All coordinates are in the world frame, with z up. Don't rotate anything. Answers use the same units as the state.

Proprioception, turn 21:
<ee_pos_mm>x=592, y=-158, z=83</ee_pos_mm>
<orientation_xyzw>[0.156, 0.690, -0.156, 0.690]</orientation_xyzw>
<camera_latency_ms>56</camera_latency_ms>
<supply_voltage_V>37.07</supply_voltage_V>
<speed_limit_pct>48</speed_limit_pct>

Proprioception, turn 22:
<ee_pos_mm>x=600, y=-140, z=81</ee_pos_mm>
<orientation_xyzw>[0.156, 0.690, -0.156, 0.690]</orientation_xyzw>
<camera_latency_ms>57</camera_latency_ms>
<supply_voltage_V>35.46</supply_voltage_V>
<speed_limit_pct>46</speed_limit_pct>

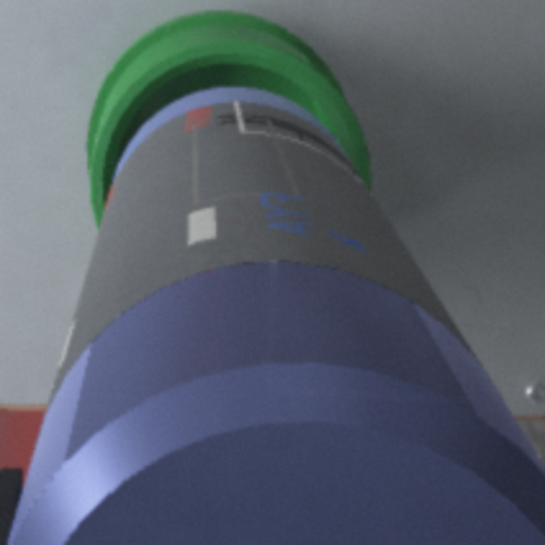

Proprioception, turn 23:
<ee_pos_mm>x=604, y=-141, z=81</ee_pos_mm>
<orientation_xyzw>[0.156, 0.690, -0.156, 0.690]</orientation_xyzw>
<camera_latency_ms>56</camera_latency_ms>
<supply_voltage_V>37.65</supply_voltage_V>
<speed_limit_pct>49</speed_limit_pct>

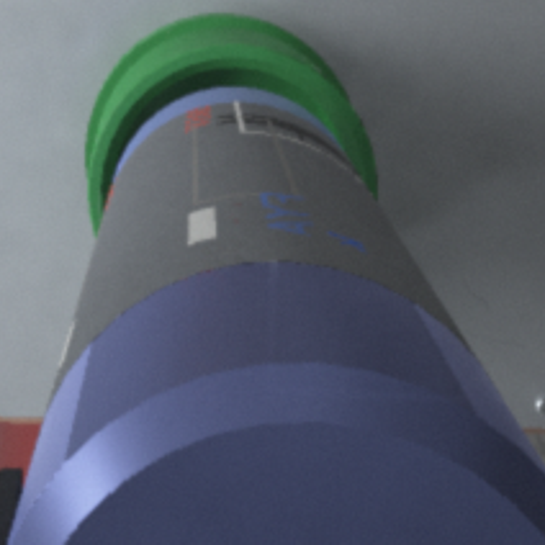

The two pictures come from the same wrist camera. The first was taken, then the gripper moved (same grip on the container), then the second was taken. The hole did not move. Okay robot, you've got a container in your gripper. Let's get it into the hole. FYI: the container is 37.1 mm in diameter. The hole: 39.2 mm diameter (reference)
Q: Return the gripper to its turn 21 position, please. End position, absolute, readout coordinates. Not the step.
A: x=592, y=-158, z=83
